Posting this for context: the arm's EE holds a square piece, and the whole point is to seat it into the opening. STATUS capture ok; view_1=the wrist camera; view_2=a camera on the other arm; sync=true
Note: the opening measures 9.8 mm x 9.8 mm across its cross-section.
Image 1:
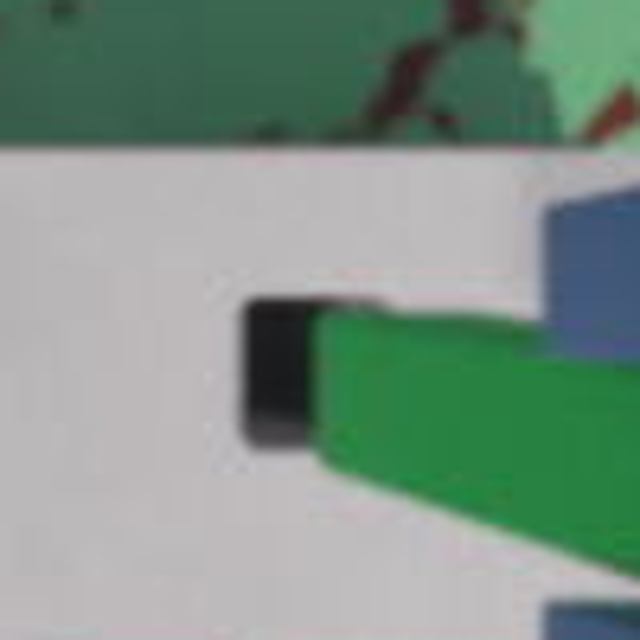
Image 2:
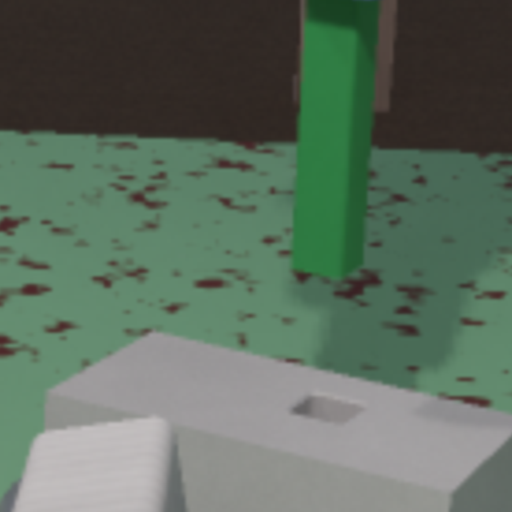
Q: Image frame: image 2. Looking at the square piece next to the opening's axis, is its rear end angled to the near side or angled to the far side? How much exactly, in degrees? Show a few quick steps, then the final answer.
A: If it were straight, the square piece would be seen about 72° from end-on
It's seen about 71° from end-on
Its rear end leans 72 - 71 = 1° to the near side, so its tip points to the far side
=> 1° to the near side

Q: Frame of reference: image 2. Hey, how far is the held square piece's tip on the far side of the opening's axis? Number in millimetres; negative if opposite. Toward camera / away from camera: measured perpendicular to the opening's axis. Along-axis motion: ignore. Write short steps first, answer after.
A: Image 2: tip at (327, 266), opening at (327, 407)
Image 1: tip at (397, 391), opening at (319, 371)
Let g be the gap along the axis, d the offset away from image 2's camera, and s the offset to the right in image 2
s ≈ -1.7 mm
In image 2 it looks 21.7 mm out along the axis: 0.93 g + 0.37 d = 21.7
In image 1 it looks 0.3 mm across the axis (down is positive): -0.83 d - 0.57 s = 0.3
Solving: g = 23.0 mm, d = 0.8 mm
=> 0.8

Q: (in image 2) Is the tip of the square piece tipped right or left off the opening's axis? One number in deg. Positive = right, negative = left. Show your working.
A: Tip at (327, 266)
30 mm back along its center line: (338, 81)
If it were straight, that would be at (339, 80)
The difference has a component of 1.3 px left
At about 6.4 px/mm, that's 1.3 / 6.4 = 0.2 mm
Its rear end leans asin(0.2 / 30) = 0° that way
=> 0

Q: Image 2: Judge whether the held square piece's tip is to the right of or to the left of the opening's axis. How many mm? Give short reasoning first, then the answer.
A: Tip at (327, 266), opening at (327, 407)
Gap along the axis ≈ 23.1 mm
Pushed straight in, it lands at (317, 404)
Its miss has a component of 10.3 px left
Scale that way ≈ 6.23 px/mm
Offset = 10.3 / 6.23 = 1.7 mm
=> 1.7 mm left
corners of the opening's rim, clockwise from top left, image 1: (242, 294), (396, 294), (395, 447), (241, 447)
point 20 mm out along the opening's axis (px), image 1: (413, 387)
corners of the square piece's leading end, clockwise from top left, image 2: (288, 268), (313, 253), (365, 263), (340, 279)
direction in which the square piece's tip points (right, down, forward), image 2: [-0.07, 0.98, 0.18]
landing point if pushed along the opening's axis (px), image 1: (290, 371)
